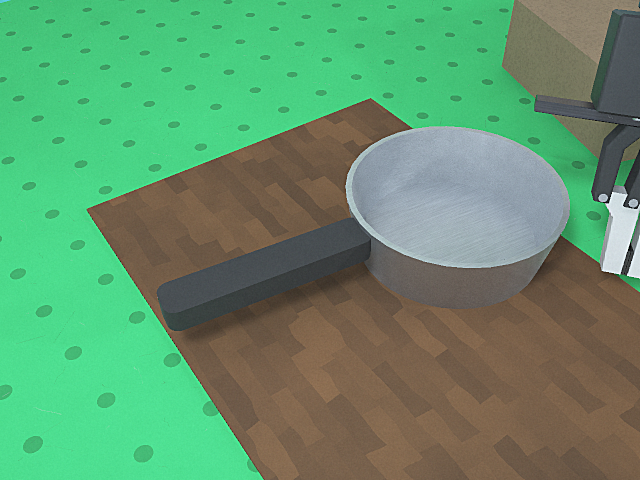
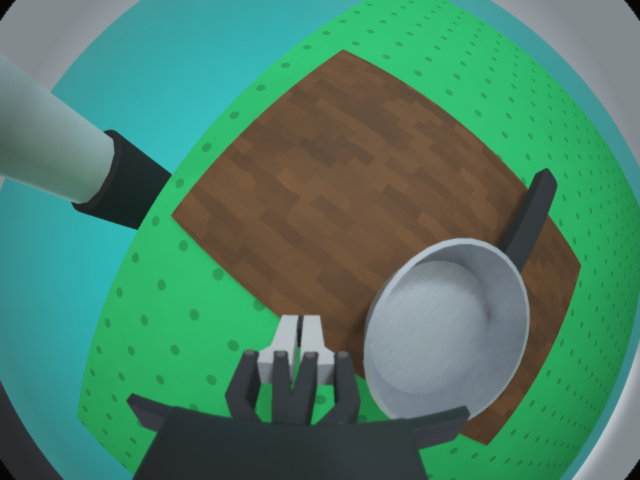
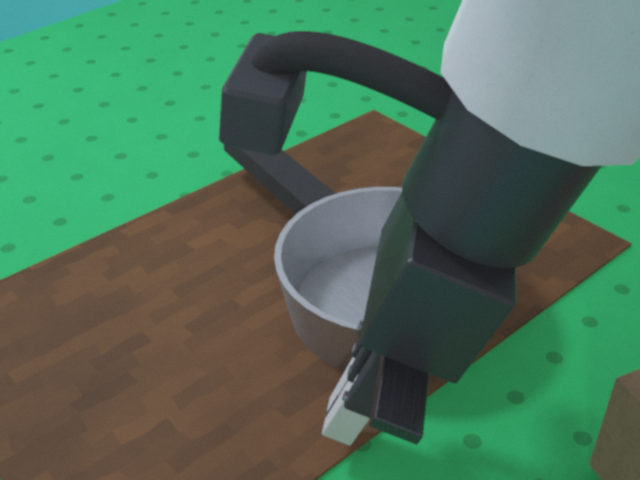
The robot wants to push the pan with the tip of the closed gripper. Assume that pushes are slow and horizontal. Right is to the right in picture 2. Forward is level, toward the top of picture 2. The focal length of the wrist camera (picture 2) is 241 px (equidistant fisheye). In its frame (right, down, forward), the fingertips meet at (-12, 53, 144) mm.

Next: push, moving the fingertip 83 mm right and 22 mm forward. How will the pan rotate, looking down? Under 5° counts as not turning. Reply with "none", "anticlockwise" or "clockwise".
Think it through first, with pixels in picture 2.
The push goes from (301, 325) to (426, 287).
In picture 2, it goes mostly right.
The center of mass is at (452, 323).
The push's line passes above the center of mass.
Pushing right, above the center of mass, turns it clockwise.
Answer: clockwise

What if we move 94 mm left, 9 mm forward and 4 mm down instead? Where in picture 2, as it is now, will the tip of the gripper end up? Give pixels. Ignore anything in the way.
(173, 302)
